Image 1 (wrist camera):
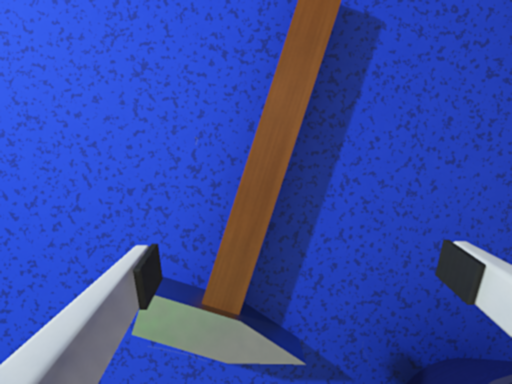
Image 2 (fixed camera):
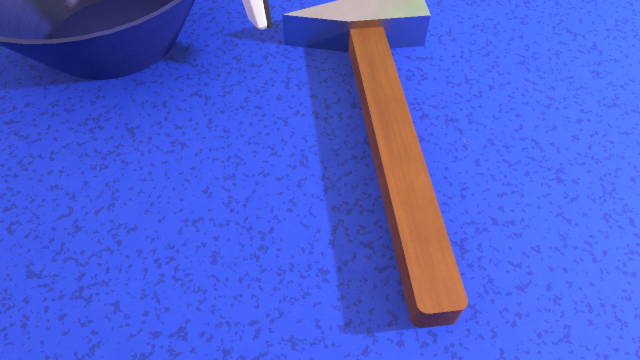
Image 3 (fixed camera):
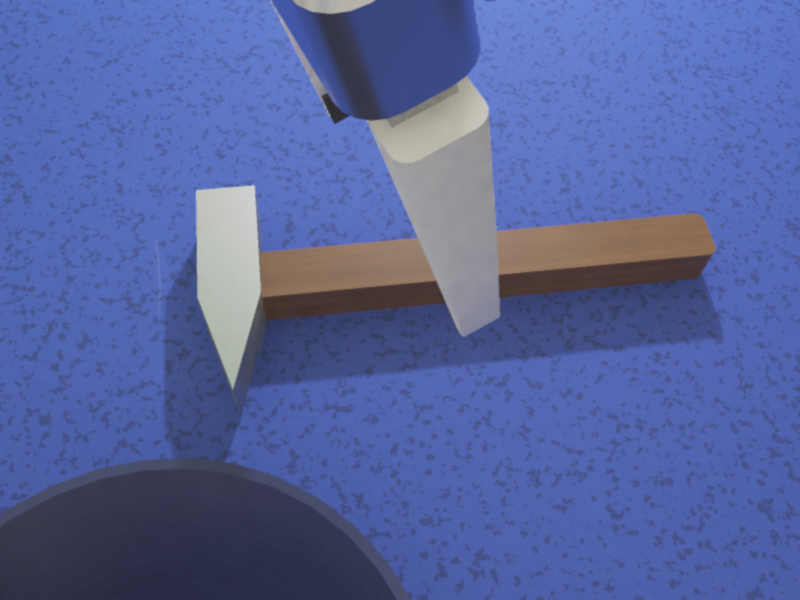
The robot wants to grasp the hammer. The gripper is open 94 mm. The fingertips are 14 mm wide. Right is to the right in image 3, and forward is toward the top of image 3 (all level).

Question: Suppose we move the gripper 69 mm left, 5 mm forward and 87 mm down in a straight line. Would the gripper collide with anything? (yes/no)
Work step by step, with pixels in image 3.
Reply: Path of the gripper's tip: (406, 206) to (239, 319)
Height above the table: 79 mm to -8 mm
After 68 mm, a finger hits the hammer at (239, 204).
Answer: yes
